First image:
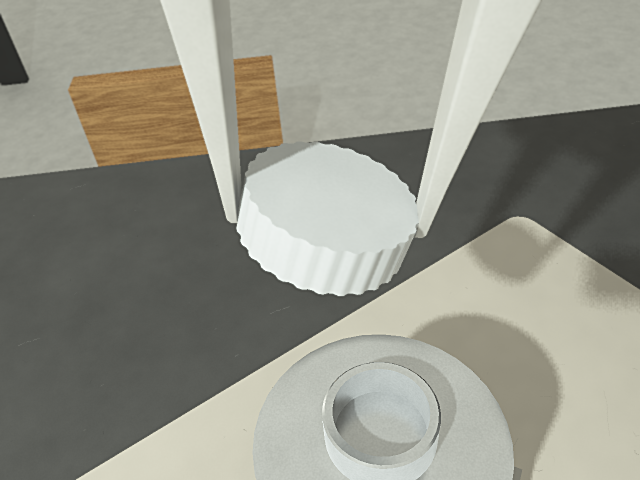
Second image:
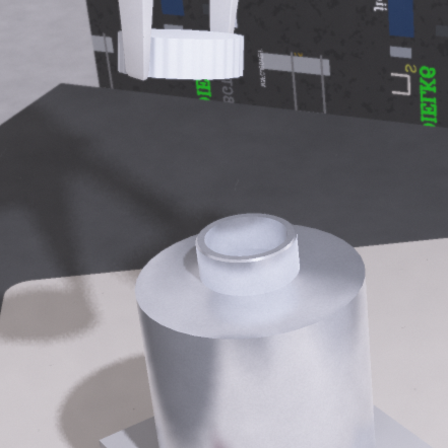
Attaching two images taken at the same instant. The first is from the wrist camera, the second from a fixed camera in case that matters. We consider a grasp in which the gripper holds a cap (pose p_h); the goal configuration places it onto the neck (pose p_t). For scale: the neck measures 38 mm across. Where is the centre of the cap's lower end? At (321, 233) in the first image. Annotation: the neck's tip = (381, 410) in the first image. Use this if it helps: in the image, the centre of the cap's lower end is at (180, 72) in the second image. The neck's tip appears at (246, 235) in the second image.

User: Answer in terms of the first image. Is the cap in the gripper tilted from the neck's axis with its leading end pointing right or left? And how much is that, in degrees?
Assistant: left, 17 degrees
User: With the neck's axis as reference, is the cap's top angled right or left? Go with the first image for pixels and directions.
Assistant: right
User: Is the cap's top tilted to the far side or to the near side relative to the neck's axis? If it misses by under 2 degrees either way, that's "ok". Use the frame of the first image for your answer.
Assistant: far side
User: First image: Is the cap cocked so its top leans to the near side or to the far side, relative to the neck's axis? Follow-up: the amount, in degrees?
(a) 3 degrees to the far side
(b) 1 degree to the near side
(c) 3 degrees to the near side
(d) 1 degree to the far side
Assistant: a
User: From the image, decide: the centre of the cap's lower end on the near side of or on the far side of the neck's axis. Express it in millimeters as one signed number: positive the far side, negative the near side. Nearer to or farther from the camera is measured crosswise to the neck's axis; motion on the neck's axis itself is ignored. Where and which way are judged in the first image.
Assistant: +9.3
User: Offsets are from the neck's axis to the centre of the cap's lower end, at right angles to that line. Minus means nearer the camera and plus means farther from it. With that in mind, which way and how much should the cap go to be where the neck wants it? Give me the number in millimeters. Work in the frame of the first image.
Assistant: -9.3 mm
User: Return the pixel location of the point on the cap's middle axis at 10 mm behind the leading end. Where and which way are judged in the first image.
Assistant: (331, 202)
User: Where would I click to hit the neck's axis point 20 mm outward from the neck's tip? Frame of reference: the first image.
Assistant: (381, 374)
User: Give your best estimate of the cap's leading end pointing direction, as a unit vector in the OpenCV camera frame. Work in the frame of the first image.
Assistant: [-0.24, 0.74, 0.63]
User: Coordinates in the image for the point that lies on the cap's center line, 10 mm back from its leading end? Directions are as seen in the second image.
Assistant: (181, 43)
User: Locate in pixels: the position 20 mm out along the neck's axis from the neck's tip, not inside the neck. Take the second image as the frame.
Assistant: (240, 188)
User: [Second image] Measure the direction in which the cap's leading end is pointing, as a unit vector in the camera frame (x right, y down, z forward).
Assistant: [-0.05, 0.97, 0.24]
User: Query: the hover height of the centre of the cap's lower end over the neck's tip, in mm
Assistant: 69.6 mm
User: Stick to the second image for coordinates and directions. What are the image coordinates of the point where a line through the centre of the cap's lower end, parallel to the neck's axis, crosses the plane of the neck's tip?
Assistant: (202, 248)
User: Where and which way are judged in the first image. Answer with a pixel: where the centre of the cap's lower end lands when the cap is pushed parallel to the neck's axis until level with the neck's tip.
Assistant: (334, 386)
